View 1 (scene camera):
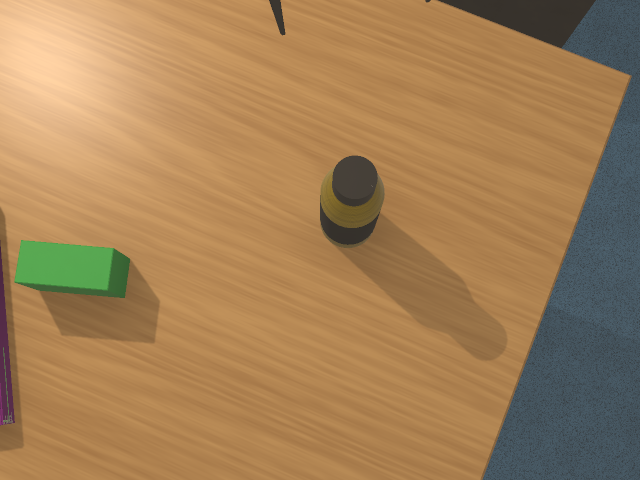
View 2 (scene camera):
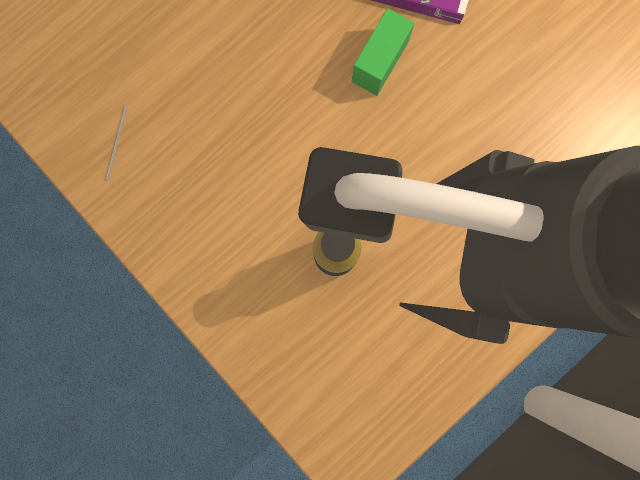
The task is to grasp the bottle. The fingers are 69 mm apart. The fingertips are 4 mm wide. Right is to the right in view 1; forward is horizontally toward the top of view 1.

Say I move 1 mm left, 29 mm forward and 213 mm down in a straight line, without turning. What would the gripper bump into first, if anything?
Nothing
